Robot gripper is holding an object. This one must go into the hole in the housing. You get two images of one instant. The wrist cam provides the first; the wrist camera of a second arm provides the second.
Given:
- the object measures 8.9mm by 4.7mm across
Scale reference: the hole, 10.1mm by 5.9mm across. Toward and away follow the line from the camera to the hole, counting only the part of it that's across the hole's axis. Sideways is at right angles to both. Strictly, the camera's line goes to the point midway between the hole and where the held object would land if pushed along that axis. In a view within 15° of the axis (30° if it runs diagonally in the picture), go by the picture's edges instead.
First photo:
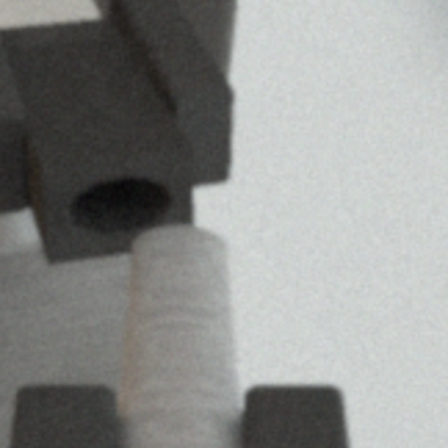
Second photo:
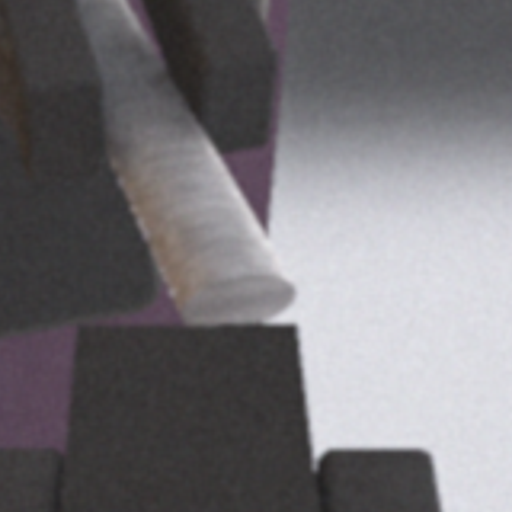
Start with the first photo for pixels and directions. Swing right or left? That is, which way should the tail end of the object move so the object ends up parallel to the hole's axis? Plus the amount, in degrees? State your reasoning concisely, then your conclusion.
Leading end at [180, 248]
20 mm back along its center line: [179, 368]
If it were straight, that would be at [245, 372]
The difference has a component of 57.1 px left
At about 13.08 px/mm, that's 57.1 / 13.08 = 4.4 mm
Its tail end leans asin(4.4 / 20) = 13° that way, so its leading end points right
Answer: right, 13°
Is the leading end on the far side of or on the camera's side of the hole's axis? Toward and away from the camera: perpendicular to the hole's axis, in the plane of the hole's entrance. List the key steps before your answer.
Leading end at [180, 248], hole at [120, 207]
Gap along the axis ≈ 8.0 mm
Pushed straight in, it lands at [159, 209]
Its miss has a component of 19.5 px away from the camera
Scale that way ≈ 8.93 px/mm
Offset = 19.5 / 8.93 = 2.2 mm
Answer: far side
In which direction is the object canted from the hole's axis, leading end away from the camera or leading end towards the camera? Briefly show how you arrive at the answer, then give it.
Leading end at [180, 248]
20 mm back along its center line: [179, 368]
If it were straight, that would be at [245, 372]
The difference has a component of 28.6 px towards the camera
At about 10.5 px/mm, that's 28.6 / 10.5 = 2.7 mm
Its tail end leans asin(2.7 / 20) = 8° that way, so its leading end points away from the camera
Answer: away
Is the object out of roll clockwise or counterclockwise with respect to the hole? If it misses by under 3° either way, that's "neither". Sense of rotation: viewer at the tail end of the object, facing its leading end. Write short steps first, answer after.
Across its leading end, its midline runs from [132, 248] to [227, 248]
Matched to the hole, that would run from [132, 249] to [227, 247]
So it's rolled about 1° clockwise
Answer: neither
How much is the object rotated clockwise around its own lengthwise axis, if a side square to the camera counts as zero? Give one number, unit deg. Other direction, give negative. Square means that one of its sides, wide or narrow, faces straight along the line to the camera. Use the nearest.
0
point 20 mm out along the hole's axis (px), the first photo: [171, 316]
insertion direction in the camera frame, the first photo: [-0.26, -0.35, 0.90]
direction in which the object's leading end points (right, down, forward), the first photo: [0.00, -0.32, 0.95]
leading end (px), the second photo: [239, 303]
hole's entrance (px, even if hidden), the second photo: [187, 385]
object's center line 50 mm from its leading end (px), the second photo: [98, 33]
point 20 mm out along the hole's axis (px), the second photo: [185, 219]
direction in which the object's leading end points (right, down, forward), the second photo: [0.26, 0.43, -0.86]
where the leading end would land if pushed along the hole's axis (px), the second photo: [244, 375]
